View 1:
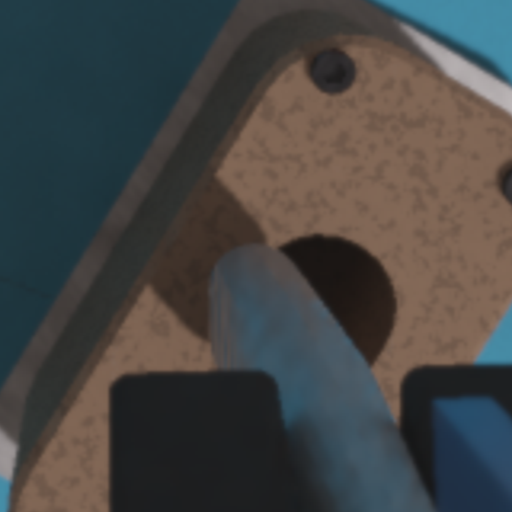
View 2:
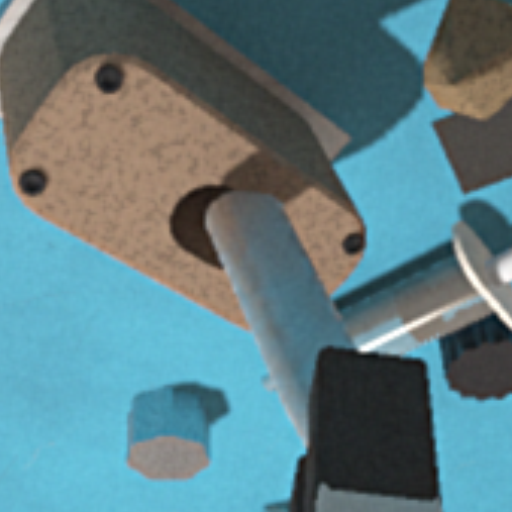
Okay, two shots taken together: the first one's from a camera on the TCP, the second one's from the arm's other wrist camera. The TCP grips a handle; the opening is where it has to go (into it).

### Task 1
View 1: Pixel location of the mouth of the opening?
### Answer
x=306, y=330
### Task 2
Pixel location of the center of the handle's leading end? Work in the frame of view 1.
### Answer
x=251, y=309
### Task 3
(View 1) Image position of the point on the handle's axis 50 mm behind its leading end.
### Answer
x=316, y=433
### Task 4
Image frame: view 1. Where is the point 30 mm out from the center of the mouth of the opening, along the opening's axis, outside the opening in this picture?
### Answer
x=342, y=413
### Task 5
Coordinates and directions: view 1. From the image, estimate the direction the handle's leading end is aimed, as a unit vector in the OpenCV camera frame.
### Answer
[0.04, -0.04, 1.00]
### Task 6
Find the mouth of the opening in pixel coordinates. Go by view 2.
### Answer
x=221, y=228
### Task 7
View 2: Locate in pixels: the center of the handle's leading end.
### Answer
x=239, y=204
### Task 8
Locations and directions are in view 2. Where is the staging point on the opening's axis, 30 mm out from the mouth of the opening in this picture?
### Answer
x=259, y=325
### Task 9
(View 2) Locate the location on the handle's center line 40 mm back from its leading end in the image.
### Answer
x=305, y=343
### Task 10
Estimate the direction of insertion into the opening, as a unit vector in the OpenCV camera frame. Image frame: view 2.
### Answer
[-0.28, -0.67, 0.69]
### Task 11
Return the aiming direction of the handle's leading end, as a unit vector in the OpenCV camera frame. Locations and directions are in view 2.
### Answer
[-0.31, -0.68, 0.66]
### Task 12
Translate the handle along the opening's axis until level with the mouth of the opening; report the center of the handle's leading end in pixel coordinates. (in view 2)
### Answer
x=238, y=201
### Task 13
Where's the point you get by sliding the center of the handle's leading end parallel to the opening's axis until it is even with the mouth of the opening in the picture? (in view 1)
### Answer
x=251, y=306
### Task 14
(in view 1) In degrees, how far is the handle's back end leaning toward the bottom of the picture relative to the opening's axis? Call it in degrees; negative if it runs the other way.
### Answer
-2
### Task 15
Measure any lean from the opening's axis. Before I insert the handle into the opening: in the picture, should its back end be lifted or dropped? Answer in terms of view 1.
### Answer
Dropped
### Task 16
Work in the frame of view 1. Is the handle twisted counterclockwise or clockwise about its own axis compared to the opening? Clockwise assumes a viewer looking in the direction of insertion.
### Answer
counterclockwise
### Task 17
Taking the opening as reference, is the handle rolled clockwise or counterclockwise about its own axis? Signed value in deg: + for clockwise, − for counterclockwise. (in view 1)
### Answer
-33
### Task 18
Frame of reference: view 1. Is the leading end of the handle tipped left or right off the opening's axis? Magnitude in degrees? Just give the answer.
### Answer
left, 1°
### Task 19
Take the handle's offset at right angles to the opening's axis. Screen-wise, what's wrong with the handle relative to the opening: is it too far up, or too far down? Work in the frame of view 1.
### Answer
It's too far up on the screen.
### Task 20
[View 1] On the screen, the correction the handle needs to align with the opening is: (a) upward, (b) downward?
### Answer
(b) downward
